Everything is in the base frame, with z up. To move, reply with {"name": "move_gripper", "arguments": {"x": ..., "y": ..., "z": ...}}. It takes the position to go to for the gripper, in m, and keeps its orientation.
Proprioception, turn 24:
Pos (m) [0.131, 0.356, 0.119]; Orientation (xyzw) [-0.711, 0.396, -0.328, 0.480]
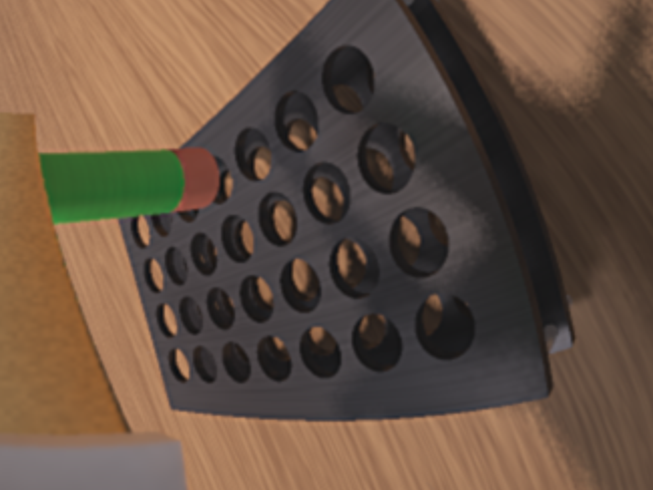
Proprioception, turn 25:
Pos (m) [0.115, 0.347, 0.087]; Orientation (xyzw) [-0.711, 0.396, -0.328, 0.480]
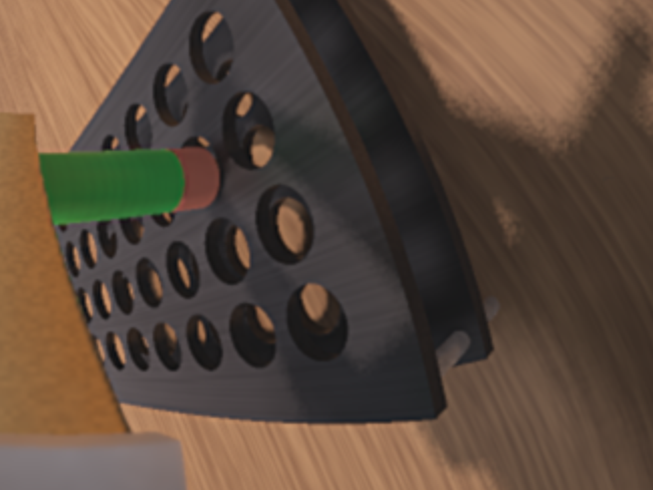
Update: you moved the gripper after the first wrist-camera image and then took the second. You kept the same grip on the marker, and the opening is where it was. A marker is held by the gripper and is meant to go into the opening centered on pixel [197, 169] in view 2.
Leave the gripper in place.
{"name": "move_gripper", "arguments": {"x": 0.115, "y": 0.347, "z": 0.087}}

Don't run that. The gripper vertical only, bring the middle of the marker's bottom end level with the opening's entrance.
{"name": "move_gripper", "arguments": {"x": 0.115, "y": 0.347, "z": 0.086}}
